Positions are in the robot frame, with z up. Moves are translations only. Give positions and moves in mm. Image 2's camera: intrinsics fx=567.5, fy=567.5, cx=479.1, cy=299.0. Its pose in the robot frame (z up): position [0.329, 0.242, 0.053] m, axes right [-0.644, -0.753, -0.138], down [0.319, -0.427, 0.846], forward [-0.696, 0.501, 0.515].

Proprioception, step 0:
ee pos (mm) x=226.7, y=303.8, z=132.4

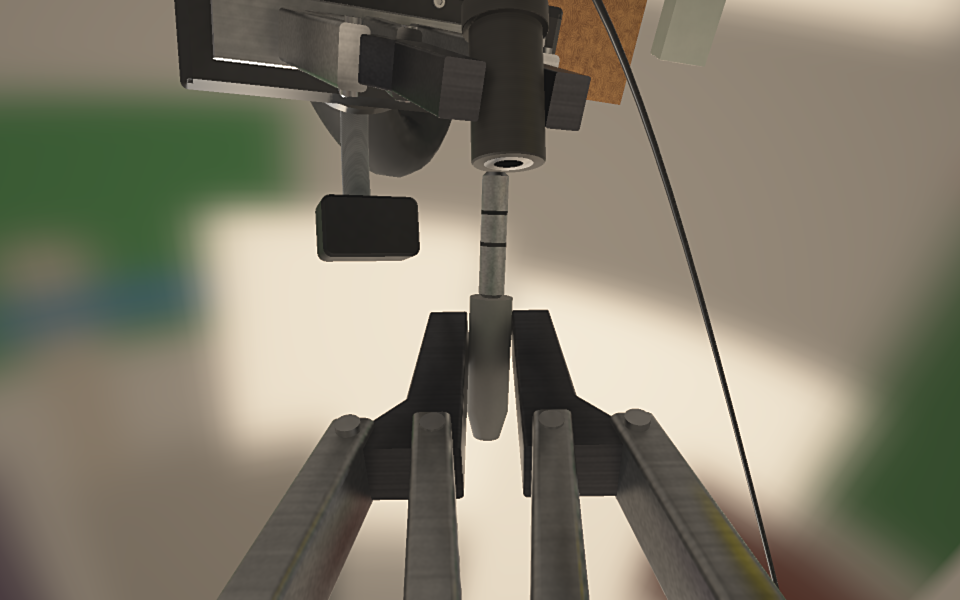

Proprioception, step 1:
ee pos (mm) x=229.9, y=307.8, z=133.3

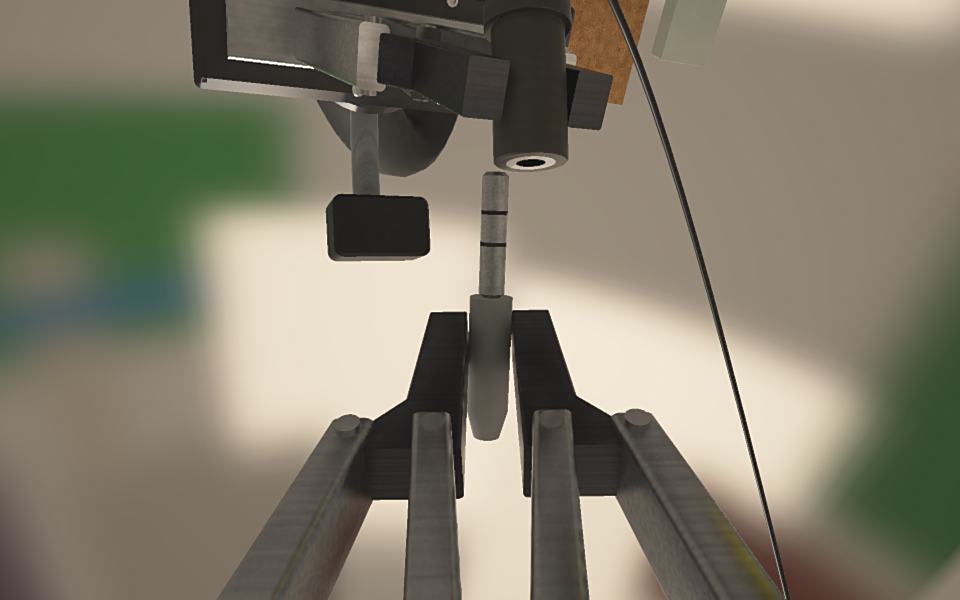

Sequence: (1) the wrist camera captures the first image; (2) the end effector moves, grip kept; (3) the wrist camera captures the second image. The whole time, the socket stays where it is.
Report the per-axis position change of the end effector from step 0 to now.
x=3.2, y=4.0, z=0.9
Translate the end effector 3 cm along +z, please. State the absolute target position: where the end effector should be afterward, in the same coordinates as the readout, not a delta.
x=229.9, y=307.8, z=163.3
